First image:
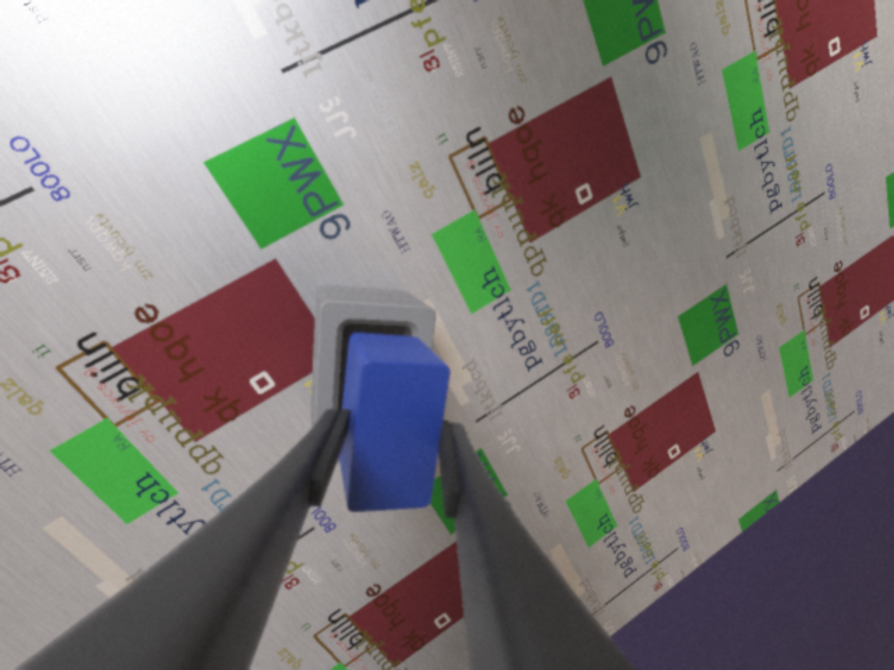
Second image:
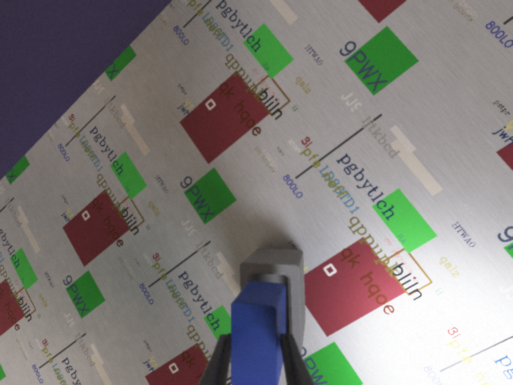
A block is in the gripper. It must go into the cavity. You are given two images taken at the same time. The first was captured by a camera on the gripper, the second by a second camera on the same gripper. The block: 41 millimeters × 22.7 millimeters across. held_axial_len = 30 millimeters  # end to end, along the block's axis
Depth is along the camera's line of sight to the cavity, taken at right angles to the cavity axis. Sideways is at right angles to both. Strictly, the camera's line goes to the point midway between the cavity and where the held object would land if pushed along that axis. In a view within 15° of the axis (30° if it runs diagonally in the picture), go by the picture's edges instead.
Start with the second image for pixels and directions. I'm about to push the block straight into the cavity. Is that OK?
Yes. It's lined up and straight, so push it straight in.

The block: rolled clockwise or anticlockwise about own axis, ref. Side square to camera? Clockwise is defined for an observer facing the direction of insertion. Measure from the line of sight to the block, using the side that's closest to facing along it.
Anticlockwise

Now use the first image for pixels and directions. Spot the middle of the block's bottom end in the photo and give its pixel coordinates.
(379, 397)

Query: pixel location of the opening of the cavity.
(375, 385)

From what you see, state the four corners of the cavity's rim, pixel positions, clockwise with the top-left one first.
(343, 324), (414, 327), (403, 441), (335, 444)

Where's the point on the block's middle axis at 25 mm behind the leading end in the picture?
(395, 431)

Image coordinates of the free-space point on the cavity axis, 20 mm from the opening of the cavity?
(385, 408)

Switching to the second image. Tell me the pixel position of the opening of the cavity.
(269, 308)

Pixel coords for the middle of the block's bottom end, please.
(266, 316)

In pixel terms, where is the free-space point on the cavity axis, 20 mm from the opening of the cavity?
(262, 325)

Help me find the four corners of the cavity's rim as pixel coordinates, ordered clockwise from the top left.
(250, 274), (287, 276), (289, 344), (252, 339)

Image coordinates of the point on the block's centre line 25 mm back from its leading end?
(255, 341)

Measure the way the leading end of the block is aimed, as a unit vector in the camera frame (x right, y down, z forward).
[0.25, 0.00, 0.97]

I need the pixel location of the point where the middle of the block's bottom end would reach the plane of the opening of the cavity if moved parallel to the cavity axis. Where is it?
(269, 308)

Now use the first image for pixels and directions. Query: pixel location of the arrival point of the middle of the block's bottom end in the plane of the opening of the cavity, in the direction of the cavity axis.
(374, 385)
